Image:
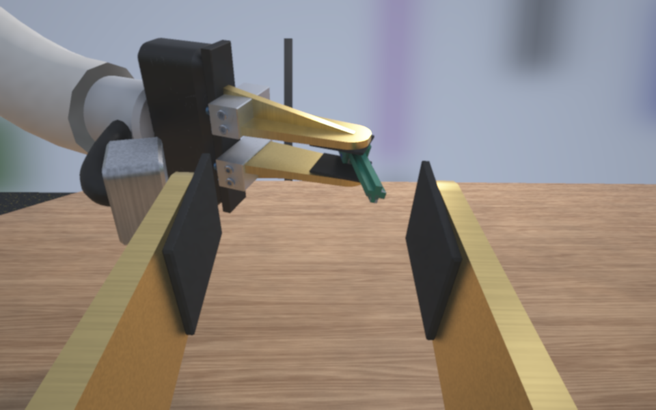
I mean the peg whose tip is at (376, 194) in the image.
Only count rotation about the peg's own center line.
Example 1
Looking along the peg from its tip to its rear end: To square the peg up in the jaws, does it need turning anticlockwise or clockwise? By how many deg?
14° anticlockwise
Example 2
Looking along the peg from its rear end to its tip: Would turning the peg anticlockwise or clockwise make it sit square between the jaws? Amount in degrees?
14° clockwise
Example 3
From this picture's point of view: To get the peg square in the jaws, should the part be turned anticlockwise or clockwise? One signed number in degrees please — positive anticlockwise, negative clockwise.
14
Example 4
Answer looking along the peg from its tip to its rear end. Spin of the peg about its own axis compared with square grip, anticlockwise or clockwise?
Clockwise
